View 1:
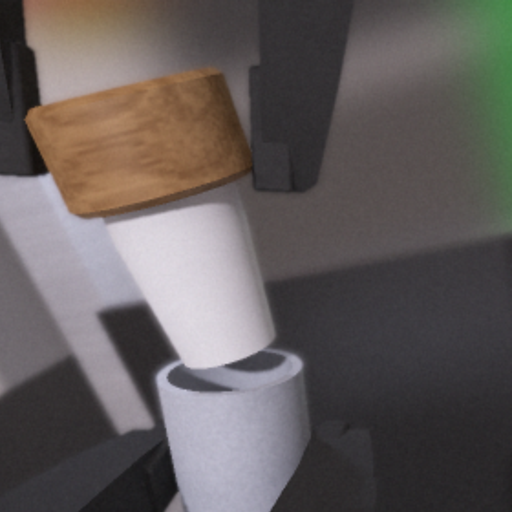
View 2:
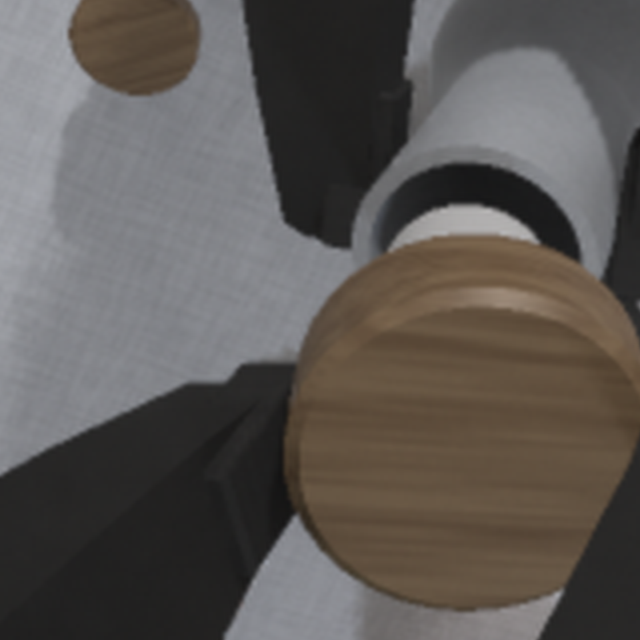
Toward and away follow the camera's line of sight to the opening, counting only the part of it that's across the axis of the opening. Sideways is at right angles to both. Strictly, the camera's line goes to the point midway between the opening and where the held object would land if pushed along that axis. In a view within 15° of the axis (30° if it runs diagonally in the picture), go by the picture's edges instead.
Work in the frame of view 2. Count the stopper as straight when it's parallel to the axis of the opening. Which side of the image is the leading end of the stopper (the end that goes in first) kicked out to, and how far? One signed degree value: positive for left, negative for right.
10°

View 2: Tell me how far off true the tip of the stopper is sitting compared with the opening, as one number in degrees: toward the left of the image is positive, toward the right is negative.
10°

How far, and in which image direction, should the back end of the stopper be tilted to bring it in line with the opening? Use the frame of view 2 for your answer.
10° to the left

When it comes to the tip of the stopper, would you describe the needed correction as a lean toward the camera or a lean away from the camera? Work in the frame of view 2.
Toward

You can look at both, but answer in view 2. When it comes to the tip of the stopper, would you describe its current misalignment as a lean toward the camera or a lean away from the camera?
Away

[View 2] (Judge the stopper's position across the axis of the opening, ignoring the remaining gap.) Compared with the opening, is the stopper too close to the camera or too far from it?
Too far

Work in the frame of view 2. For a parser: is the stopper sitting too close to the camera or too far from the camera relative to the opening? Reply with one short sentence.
It is too far from the camera.

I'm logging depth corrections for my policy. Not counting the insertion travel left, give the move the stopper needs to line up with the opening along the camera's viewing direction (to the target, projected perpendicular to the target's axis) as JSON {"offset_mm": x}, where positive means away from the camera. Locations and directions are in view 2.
{"offset_mm": -1}
